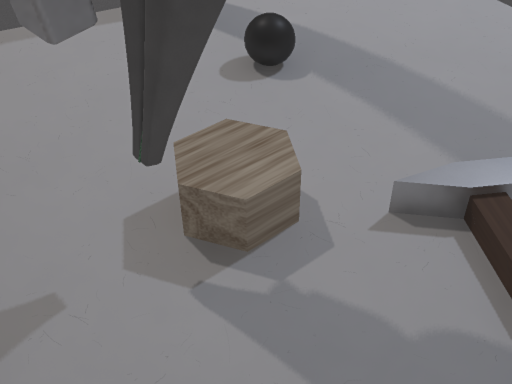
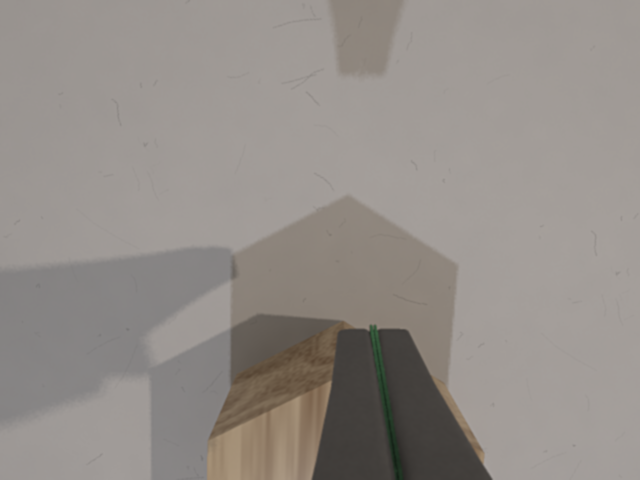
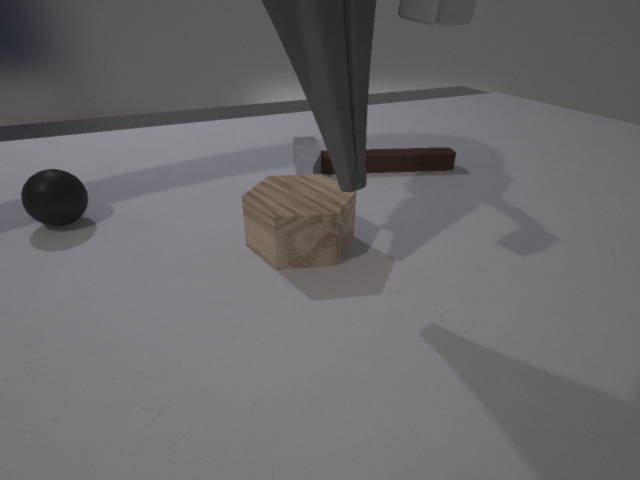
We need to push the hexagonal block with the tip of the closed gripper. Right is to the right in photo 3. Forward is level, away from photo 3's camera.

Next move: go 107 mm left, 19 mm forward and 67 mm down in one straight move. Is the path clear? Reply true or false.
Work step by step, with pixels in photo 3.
Path of the gripper's tip: [353, 189] to [205, 260]
Height above the table: 68 mm to 1 mm
After 43 mm, a finger hits the hexagonal block at [294, 215].
Answer: false
